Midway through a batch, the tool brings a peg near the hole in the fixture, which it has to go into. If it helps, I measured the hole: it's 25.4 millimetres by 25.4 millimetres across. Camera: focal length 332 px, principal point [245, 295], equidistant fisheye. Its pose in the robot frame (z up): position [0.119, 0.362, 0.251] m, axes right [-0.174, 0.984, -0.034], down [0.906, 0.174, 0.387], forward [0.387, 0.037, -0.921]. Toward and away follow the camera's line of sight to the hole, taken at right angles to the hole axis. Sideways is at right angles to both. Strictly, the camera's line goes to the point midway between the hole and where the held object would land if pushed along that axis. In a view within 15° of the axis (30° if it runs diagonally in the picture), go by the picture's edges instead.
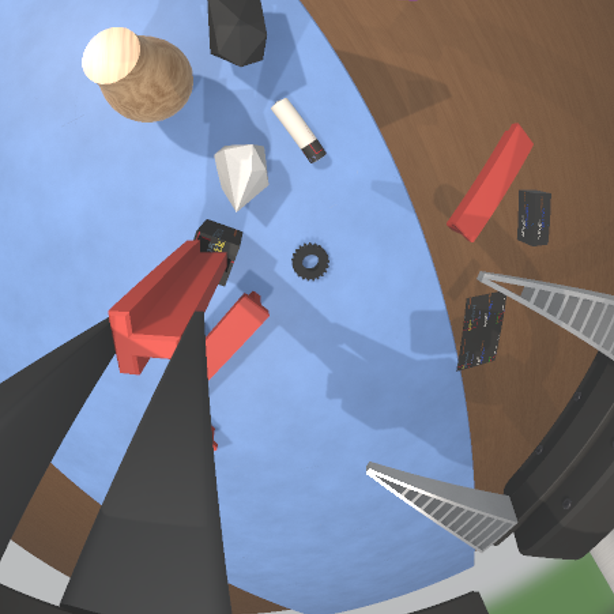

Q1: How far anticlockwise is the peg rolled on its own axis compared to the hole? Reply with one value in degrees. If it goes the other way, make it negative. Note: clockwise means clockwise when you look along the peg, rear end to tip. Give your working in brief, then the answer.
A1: Across its tip, its midline runs from [190, 258] to [225, 259]
Matched to the hole, that would run from [191, 252] to [224, 264]
So it's rolled about 20° anticlockwise
Answer: 20

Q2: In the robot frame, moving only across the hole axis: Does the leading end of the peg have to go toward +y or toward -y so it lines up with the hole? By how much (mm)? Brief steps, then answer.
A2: Move to the right ≈ 2.1 mm, along [0.28, 0.96, 0.00]
Move away from the viewer ≈ 0.3 mm, along [0.96, -0.28, 0.00]
y: 2.1 × 0.96 + 0.3 × -0.28 = 1.9 mm
Answer: +y, 1.9 mm

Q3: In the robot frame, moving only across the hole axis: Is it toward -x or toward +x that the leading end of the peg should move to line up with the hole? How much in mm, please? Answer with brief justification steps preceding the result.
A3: Move to the right ≈ 2.1 mm, along [0.28, 0.96, 0.00]
Move away from the viewer ≈ 0.3 mm, along [0.96, -0.28, 0.00]
x: 2.1 × 0.28 + 0.3 × 0.96 = 0.9 mm
Answer: +x, 0.9 mm

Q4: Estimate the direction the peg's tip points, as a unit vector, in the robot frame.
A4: [0.01, 0.05, -1.00]

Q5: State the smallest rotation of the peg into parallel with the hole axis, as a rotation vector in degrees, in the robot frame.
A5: [-3, 1, 0]

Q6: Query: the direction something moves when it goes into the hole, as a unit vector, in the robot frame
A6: [0.00, 0.00, -1.00]

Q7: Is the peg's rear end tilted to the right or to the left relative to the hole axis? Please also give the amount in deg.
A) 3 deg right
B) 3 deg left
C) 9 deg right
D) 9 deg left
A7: B

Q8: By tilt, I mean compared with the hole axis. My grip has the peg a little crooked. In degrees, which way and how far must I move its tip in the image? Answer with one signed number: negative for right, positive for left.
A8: 3°

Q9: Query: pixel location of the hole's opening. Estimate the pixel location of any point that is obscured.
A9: [210, 259]

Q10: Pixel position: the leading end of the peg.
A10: [207, 258]

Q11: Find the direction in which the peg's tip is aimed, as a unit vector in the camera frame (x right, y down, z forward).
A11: [0.09, -0.37, 0.93]

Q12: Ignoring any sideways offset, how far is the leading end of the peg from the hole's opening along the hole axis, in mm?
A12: Hard to tell at this size: probably 0 to 19 mm. A closer look would help.

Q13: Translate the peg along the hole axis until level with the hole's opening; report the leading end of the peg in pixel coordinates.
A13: [208, 257]

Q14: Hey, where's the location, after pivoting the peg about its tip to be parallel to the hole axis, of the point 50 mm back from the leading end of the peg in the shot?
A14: [193, 287]
